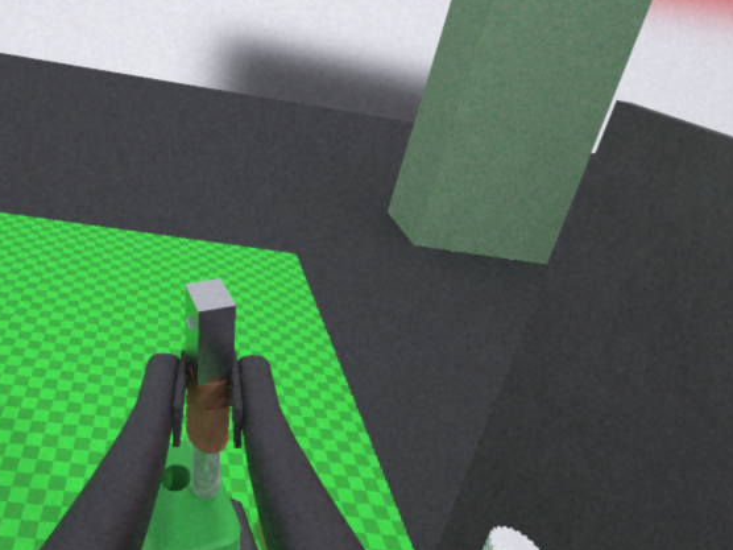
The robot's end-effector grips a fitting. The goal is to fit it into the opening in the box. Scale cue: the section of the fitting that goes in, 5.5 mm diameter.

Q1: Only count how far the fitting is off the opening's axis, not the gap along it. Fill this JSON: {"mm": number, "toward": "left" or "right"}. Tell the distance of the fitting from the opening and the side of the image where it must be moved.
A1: {"mm": 6.1, "toward": "left"}
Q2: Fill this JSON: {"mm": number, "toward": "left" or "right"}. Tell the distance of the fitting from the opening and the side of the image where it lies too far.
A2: {"mm": 6.1, "toward": "right"}
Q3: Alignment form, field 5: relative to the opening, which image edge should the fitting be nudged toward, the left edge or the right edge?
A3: Left edge
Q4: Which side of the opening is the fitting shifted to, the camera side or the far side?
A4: The camera side, 3.9 mm.
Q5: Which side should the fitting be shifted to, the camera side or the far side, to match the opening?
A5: The far side, 3.9 mm.
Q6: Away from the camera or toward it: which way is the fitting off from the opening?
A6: toward
